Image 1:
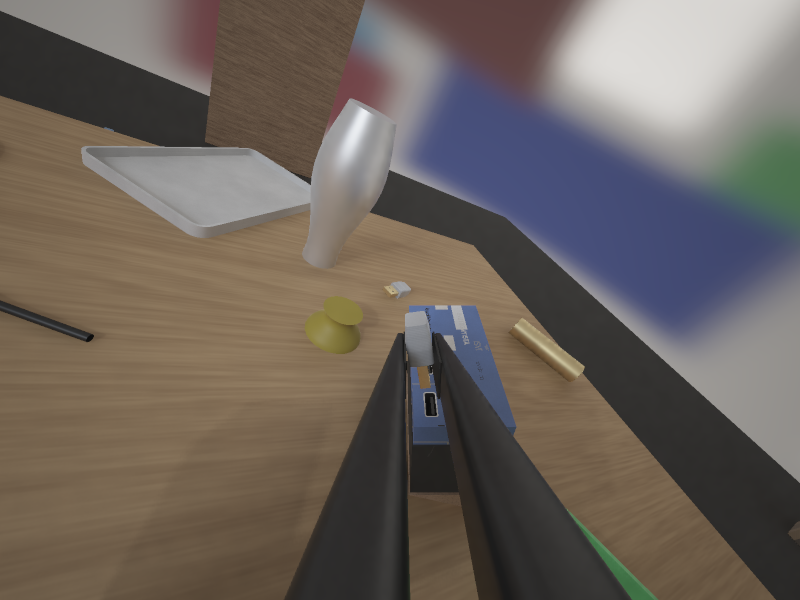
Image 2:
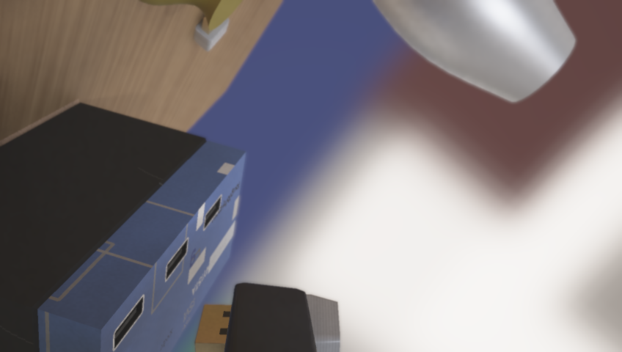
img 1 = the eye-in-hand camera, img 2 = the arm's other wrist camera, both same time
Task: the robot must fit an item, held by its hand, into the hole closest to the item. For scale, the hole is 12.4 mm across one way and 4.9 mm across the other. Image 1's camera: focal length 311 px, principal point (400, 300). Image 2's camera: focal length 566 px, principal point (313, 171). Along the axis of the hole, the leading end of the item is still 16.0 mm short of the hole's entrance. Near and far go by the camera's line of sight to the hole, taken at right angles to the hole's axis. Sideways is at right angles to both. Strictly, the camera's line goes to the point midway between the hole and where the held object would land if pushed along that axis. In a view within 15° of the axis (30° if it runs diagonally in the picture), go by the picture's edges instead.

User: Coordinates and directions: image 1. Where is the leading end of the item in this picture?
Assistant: (424, 379)

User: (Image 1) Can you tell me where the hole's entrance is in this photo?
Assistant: (430, 404)

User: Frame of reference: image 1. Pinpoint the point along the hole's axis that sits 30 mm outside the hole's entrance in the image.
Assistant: (434, 358)

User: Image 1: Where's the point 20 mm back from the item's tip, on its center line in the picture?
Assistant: (418, 340)

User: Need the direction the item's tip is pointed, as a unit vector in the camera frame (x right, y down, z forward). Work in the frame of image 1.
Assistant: [0.16, 0.91, 0.37]

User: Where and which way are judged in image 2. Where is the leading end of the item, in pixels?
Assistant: (199, 329)

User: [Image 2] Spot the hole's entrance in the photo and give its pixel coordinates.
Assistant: (129, 321)

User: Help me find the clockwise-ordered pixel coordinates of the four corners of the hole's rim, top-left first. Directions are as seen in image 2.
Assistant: (143, 295), (141, 311), (113, 349), (114, 332)

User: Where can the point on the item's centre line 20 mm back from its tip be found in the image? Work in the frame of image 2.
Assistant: (292, 332)

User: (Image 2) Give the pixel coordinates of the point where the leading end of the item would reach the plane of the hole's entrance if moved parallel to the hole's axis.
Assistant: (131, 308)

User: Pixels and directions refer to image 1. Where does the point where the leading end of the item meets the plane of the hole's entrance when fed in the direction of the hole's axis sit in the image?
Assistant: (423, 402)

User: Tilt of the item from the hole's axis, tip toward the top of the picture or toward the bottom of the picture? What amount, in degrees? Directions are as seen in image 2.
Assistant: 16° down

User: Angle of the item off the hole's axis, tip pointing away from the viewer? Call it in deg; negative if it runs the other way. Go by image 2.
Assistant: -2

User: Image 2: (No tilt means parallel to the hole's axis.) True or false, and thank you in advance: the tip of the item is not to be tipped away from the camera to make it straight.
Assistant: False

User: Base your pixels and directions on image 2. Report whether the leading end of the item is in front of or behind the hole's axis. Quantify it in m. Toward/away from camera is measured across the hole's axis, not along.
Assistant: 0.002 m in front

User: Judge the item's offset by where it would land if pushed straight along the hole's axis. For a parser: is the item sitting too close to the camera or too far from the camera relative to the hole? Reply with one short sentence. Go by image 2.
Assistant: It is too close to the camera.

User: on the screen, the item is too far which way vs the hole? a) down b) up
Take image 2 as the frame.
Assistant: b

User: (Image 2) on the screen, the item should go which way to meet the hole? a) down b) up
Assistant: a

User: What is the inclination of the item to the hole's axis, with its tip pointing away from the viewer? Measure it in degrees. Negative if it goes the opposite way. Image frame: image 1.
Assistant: -12
